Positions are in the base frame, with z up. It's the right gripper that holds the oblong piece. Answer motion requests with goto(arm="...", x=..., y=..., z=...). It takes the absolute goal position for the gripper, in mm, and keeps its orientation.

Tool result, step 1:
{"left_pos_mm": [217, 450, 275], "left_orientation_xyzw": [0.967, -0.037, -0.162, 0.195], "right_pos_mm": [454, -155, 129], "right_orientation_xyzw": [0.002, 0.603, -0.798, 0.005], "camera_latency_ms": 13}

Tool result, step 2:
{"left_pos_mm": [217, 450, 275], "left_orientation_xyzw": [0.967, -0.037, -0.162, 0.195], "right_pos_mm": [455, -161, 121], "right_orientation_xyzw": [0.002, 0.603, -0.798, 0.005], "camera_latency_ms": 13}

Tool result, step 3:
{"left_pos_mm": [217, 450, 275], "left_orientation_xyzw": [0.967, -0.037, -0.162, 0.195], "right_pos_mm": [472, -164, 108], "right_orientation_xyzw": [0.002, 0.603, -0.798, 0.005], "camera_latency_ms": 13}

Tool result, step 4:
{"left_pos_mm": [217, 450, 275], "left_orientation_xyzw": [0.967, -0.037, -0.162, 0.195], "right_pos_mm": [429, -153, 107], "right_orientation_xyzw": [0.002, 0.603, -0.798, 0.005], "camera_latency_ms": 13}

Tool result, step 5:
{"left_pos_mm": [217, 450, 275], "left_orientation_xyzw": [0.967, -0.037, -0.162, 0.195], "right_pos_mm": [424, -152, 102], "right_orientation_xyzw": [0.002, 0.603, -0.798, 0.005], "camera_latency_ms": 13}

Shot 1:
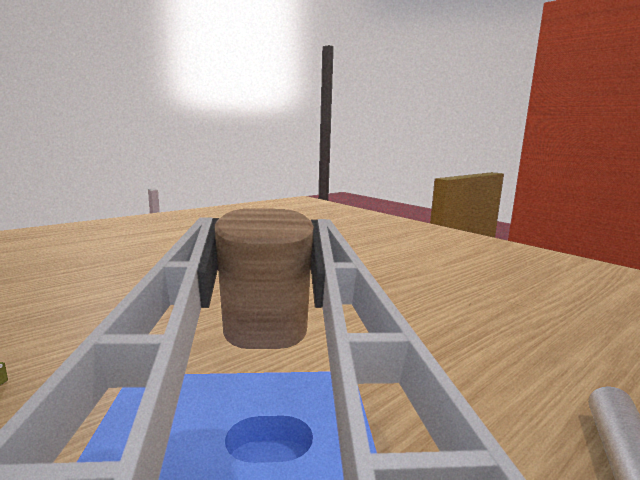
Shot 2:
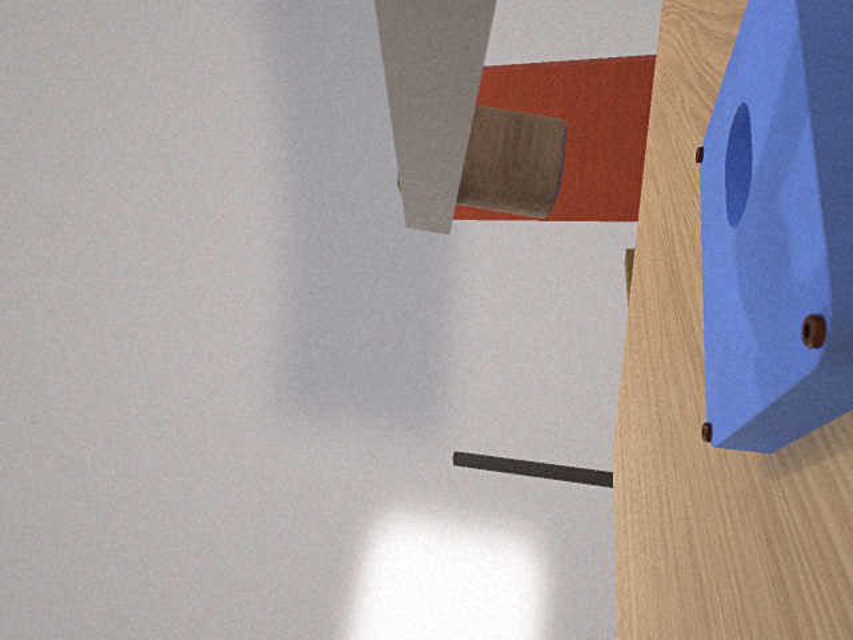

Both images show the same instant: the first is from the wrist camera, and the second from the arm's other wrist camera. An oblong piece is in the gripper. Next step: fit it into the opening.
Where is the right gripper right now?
[424, -152, 102]
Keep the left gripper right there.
goto(arm="left", x=217, y=450, z=275)
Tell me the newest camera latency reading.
13 ms
